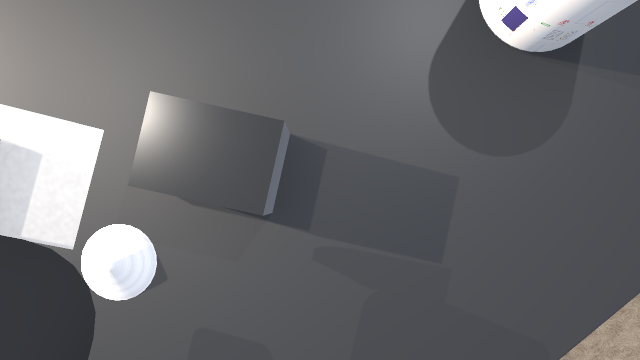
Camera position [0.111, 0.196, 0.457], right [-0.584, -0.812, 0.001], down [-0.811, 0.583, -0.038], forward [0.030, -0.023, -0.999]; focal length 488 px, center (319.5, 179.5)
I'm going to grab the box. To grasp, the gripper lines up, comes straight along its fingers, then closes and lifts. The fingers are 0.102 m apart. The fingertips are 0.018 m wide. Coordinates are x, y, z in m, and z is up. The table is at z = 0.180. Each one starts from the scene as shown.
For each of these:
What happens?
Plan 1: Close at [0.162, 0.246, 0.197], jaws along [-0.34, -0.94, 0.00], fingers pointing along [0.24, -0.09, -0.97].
A finger hits the box on the way in.
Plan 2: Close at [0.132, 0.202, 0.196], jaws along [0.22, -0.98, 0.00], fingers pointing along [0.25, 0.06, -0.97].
It slips out as the fingers close.
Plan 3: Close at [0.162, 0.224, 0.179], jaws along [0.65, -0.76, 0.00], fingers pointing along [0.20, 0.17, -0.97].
A finger hits the table on the way in.
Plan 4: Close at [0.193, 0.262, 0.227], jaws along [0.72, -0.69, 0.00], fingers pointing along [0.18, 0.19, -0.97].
The fingers miss it, and close on air.
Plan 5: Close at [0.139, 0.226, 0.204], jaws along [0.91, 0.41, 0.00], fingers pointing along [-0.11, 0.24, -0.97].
A finger hits the box on the way in.
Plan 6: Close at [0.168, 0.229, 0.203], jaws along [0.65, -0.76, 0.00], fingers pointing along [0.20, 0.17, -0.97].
It's held firmly, and lifts cleanly.
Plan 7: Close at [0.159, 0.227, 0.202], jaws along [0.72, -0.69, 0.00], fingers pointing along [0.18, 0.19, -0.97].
It's held firmly, and lifts cleanly.
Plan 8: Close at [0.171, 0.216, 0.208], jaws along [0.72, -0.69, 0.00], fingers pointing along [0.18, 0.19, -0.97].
It's held firmly, and lifts cleanly.
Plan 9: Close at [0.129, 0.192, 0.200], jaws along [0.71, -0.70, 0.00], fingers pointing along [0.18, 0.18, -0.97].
The fingers miss it, and close on air.
